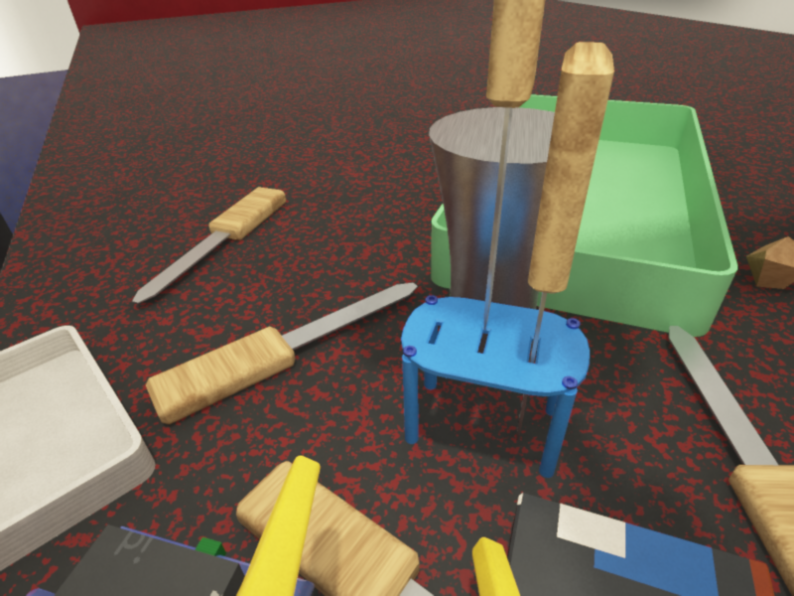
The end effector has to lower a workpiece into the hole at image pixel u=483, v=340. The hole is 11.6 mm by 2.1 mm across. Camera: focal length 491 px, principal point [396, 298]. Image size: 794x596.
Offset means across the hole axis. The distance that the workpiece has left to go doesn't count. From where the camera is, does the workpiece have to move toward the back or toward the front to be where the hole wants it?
front
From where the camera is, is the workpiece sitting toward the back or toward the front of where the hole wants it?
back
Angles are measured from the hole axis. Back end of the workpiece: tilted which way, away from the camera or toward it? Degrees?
Away from the camera, 2°
